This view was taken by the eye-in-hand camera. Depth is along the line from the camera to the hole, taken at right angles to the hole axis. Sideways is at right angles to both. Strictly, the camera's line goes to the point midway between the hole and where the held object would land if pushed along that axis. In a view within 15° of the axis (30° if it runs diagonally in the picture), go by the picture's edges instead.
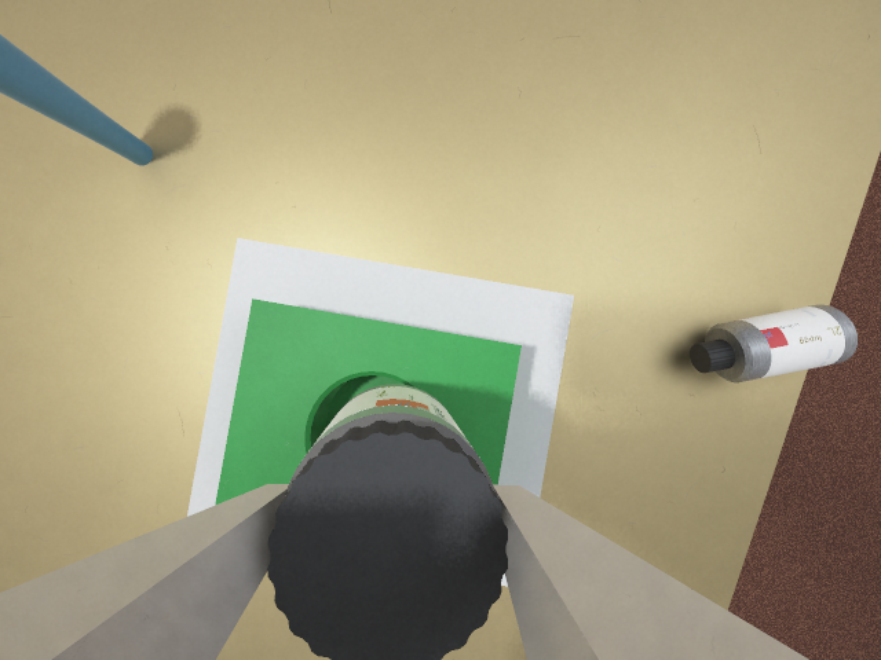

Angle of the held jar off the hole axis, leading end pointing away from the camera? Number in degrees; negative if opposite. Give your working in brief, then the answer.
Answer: Leading end at (393, 449)
50 mm back along its center line: (392, 503)
If it were straight, that would be at (375, 503)
The difference has a component of 7.2 px toward the camera
At about 3.69 px/mm, that's 7.2 / 3.69 = 2.0 mm
Its rear end leans asin(2.0 / 50) = 2° that way, so its leading end points away from the camera
Final answer: 2
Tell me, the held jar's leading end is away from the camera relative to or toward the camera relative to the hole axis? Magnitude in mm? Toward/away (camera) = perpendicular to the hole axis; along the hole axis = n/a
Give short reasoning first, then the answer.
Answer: Leading end at (393, 449), hole at (371, 438)
Gap along the axis ≈ 16.6 mm
Pushed straight in, it lands at (397, 438)
Its miss has a component of 10.9 px toward the camera
Scale that way ≈ 2.25 px/mm
Offset = 10.9 / 2.25 = 4.8 mm
Final answer: toward, 4.8 mm
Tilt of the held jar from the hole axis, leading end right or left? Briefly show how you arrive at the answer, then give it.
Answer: Leading end at (393, 449)
50 mm back along its center line: (392, 503)
If it were straight, that would be at (375, 503)
The difference has a component of 15.2 px right
At about 3.68 px/mm, that's 15.2 / 3.68 = 4.1 mm
Its rear end leans asin(4.1 / 50) = 5° that way, so its leading end points left
Final answer: left
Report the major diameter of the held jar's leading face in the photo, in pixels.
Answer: 124 px
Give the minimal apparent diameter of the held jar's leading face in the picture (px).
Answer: 120 px
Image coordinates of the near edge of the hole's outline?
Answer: (398, 381)
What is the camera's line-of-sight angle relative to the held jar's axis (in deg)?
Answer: 16°
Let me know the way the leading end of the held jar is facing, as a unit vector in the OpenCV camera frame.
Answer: [-0.07, 0.02, 1.00]
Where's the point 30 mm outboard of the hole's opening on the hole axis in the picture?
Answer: (359, 460)
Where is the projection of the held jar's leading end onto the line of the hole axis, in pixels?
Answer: (365, 449)
